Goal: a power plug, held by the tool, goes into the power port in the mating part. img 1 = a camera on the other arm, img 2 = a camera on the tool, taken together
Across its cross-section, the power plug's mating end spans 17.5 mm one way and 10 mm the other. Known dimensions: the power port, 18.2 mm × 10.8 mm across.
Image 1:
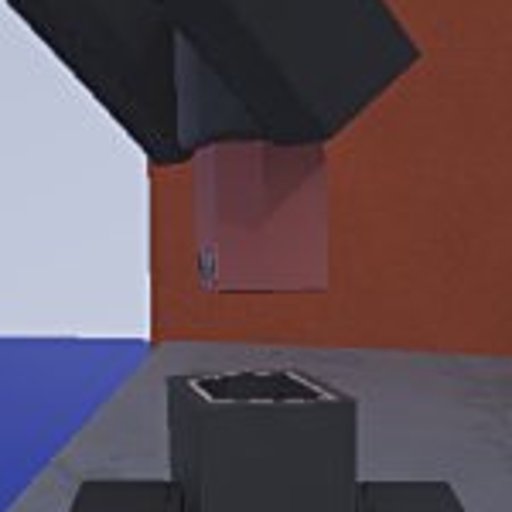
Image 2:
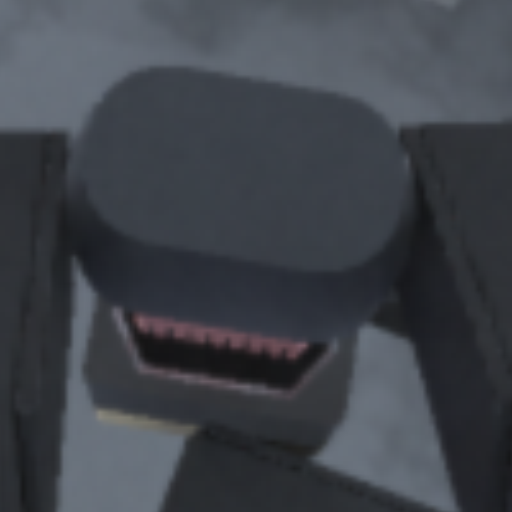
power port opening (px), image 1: [253, 387]
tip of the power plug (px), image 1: [256, 287]
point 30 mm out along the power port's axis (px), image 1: [246, 92]
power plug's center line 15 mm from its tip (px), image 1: [252, 139]
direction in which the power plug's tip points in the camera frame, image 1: [0.03, 0.96, 0.26]
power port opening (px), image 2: [227, 318]
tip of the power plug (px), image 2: [227, 284]
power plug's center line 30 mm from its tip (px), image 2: [243, 181]
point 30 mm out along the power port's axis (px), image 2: [240, 231]
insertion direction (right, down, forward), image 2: [-0.03, 0.29, 0.96]
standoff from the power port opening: 10 mm
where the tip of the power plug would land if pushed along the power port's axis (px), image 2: [224, 310]
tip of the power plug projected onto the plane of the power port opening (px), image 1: [259, 386]
